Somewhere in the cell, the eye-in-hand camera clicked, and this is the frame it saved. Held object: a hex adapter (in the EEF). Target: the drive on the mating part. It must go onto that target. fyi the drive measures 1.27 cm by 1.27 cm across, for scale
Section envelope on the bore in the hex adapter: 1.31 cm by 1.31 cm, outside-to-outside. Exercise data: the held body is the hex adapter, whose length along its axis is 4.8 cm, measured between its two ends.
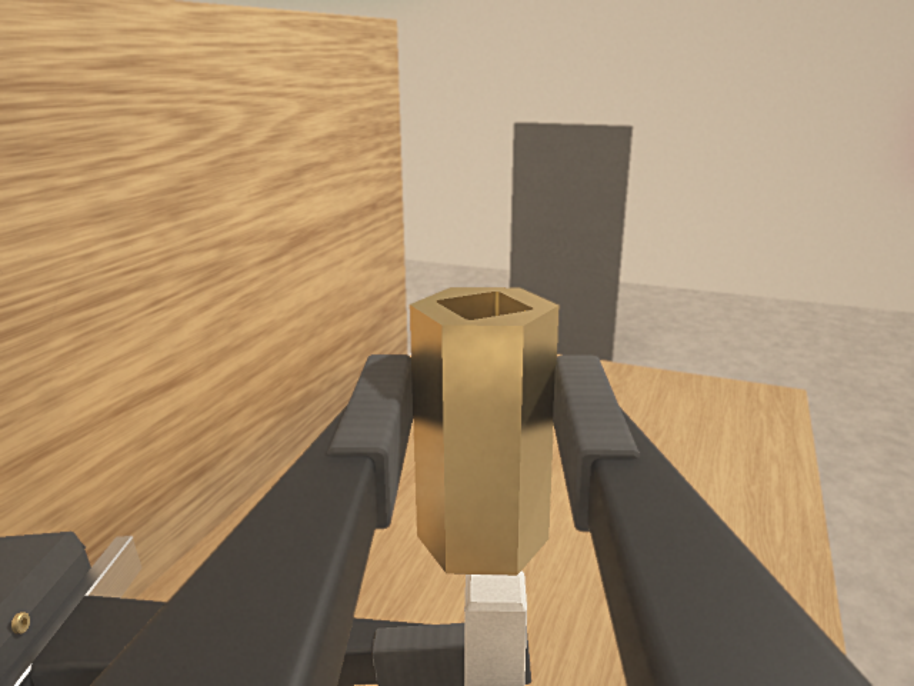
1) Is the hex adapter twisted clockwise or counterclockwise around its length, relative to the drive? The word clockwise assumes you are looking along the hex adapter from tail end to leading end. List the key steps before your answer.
Across its leading end, its midline runs from (430, 555) to (530, 523)
Matched to the drive, that would run from (425, 537) to (539, 539)
So it's rolled about 29° counterclockwise
Final answer: Counterclockwise

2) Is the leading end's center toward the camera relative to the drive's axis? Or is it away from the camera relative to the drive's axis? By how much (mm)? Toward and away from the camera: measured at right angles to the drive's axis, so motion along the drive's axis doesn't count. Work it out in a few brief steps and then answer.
Leading end at (482, 538), drive at (495, 585)
Gap along the axis ≈ 14.4 mm
Pushed straight on, it lands at (482, 598)
Its miss has a component of 13.2 px toward the camera
Scale that way ≈ 3.25 px/mm
Offset = 13.2 / 3.25 = 4.1 mm
Final answer: Toward, 4.1 mm
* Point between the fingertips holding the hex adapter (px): (482, 386)
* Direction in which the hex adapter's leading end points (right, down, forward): [0.01, 0.94, 0.34]
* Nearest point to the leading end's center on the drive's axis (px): (496, 527)
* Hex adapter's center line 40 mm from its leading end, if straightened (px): (483, 348)
